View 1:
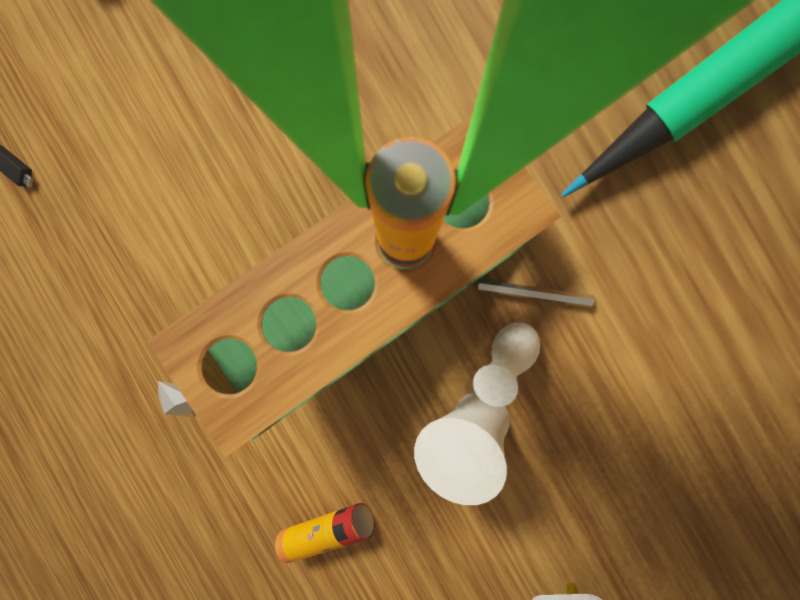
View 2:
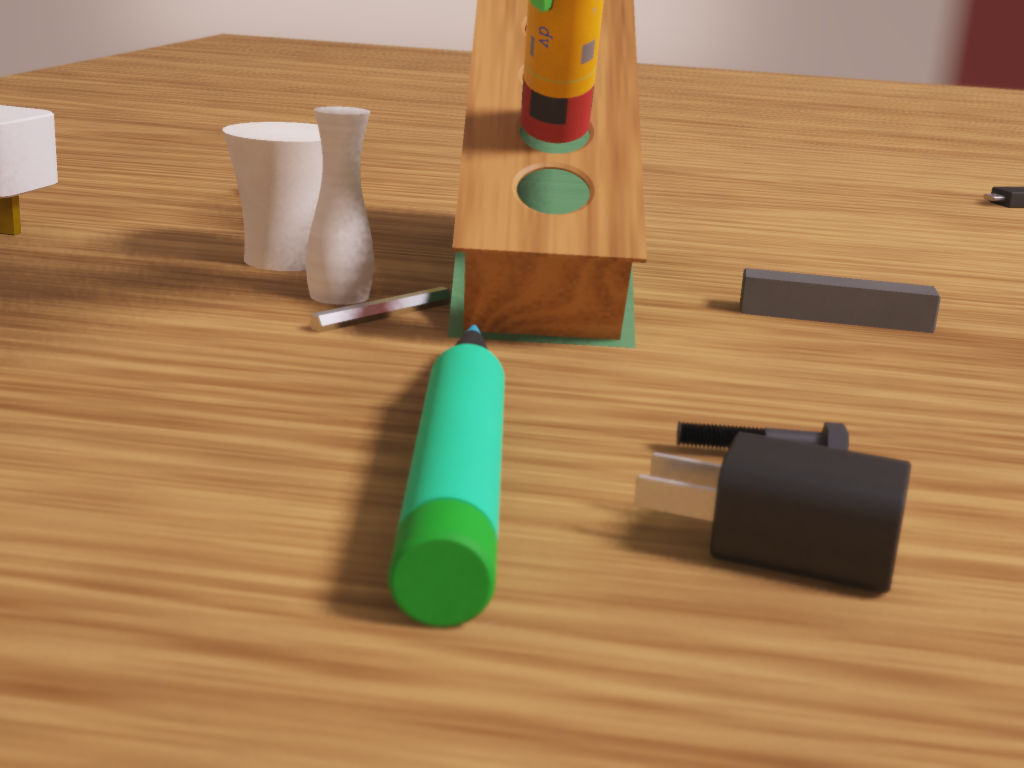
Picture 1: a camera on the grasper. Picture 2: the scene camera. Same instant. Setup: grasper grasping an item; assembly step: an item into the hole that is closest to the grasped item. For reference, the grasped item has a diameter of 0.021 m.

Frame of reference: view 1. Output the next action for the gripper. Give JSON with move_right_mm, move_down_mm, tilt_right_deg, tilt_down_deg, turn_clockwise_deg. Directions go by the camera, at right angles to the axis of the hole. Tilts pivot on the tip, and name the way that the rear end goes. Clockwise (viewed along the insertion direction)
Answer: {"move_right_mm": -0.1, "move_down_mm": 0.0, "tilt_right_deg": 0, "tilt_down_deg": 0, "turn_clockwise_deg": 0}
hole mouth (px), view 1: [405, 241]
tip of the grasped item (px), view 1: [406, 240]
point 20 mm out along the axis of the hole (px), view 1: [406, 230]
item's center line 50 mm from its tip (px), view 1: [408, 204]
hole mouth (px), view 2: [554, 129]
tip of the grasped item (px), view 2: [555, 122]
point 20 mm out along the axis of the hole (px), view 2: [559, 74]
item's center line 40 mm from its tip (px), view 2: [565, 5]
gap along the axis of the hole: 2.7 mm
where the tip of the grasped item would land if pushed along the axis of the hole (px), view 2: [554, 129]
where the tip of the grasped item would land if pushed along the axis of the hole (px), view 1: [405, 241]
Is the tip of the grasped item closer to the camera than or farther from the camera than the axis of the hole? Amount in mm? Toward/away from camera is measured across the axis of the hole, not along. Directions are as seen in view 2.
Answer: closer, 0.1 mm
